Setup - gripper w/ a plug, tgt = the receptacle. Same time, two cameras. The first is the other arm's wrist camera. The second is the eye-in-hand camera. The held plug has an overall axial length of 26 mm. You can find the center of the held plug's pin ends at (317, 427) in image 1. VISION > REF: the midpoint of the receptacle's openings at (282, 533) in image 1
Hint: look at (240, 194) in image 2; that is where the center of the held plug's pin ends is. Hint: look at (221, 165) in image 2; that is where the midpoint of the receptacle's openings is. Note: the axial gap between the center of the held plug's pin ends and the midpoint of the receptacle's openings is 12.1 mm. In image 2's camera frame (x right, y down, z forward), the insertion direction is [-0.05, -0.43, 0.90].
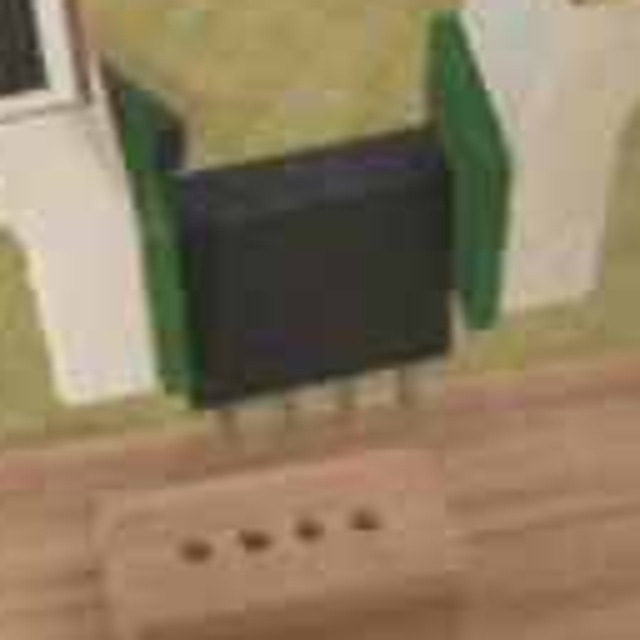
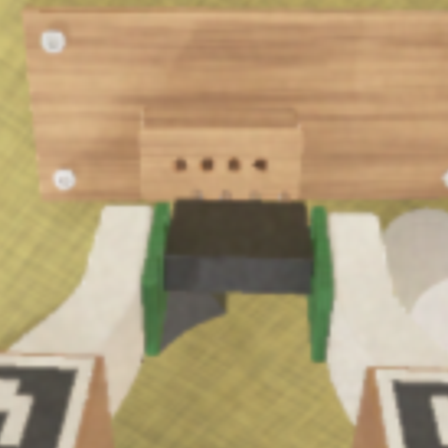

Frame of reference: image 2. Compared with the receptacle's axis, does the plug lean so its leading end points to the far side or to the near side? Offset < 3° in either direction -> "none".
none
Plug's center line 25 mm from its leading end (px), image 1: (301, 180)
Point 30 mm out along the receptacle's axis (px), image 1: (287, 266)
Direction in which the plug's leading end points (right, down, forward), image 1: [0.06, 0.55, 0.83]
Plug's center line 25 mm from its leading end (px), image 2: (238, 274)
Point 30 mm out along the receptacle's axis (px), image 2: (228, 252)
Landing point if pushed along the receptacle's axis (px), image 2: (236, 164)
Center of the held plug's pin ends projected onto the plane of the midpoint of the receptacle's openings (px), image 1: (314, 525)
